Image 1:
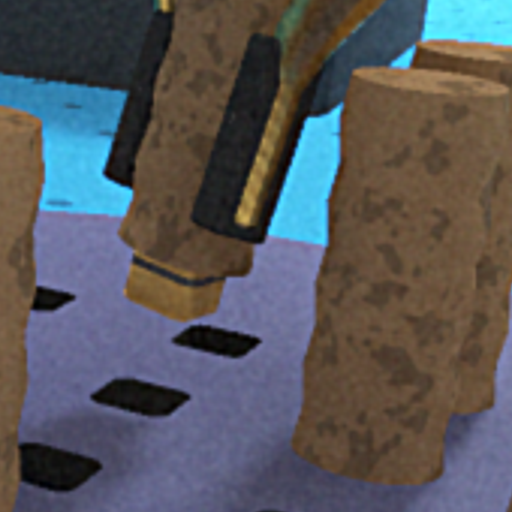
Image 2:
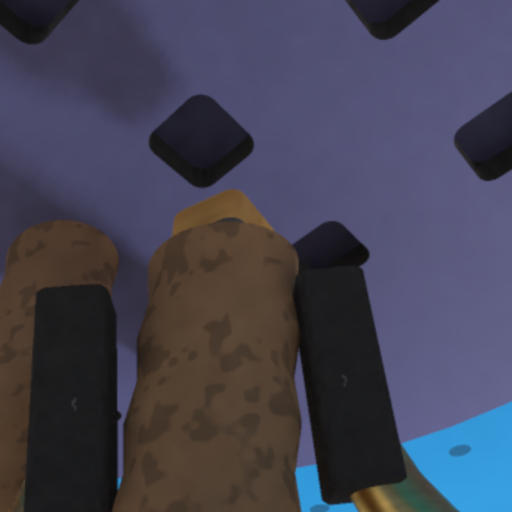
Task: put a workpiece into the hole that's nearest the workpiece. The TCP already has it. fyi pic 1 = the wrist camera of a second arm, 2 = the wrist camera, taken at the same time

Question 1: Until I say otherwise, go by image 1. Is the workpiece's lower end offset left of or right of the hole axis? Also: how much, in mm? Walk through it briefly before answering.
Tip at (169, 303), hole at (140, 396)
Gap along the axis ≈ 11.6 mm
Pushed straight in, it lands at (160, 387)
Its miss has a component of 18.5 px right
Scale that way ≈ 7.74 px/mm
Offset = 18.5 / 7.74 = 2.4 mm
So: 2.4 mm right

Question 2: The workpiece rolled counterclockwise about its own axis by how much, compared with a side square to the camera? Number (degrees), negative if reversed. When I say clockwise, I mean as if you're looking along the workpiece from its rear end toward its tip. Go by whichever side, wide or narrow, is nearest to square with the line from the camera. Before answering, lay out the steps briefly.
Across its tip, its midline runs from (140, 290) to (200, 317)
Square to the camera, that would run from (134, 294) to (205, 313)
So it's rolled about 29° clockwise
So: -29

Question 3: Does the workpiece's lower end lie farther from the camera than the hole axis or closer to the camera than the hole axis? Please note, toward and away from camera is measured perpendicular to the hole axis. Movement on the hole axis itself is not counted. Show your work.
Image 1: tip at (169, 303), hole at (140, 396)
Image 2: tip at (225, 225), hole at (201, 144)
Let g be the gap along the axis, d the offset away from image 1's camera, and s the offset to the right in image 1
s ≈ 2.4 mm
In image 1 it looks 12.4 mm out along the axis: 0.93 g + 0.37 d = 12.4
In image 2 it looks 3.0 mm across the axis (right is positive): 0.92 d - 0.39 s = 3.0
Solving: g = 11.6 mm, d = 4.3 mm
So: Farther

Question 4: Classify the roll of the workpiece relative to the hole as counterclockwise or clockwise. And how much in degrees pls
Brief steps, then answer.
Across its tip, its midline runs from (140, 290) to (200, 317)
Matched to the hole, that would run from (137, 291) to (203, 316)
So it's rolled about 10° clockwise
So: 10° clockwise

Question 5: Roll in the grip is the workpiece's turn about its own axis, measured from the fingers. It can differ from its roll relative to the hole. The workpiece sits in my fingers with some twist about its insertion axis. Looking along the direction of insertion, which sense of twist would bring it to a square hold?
Clockwise

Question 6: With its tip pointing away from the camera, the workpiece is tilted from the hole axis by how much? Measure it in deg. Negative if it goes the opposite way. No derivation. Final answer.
1

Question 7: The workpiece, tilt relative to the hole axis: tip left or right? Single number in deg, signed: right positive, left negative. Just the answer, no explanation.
-8

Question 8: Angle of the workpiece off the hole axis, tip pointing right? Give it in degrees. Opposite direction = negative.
-8
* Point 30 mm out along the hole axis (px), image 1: (165, 170)
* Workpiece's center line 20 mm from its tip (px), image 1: (209, 156)
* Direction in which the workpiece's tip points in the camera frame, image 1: [-0.18, 0.90, 0.39]
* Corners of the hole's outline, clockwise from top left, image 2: (140, 142), (201, 86), (261, 145), (202, 193)
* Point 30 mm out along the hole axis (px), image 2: (200, 311)
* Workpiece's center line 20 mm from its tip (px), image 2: (216, 363)
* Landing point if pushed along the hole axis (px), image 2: (223, 170)

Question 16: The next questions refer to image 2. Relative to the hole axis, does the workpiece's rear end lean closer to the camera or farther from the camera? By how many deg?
7° farther

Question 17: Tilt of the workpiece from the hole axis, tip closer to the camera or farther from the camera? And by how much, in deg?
7° closer

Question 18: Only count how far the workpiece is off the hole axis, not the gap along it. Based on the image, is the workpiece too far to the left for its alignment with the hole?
No

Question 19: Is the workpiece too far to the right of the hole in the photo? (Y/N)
Y
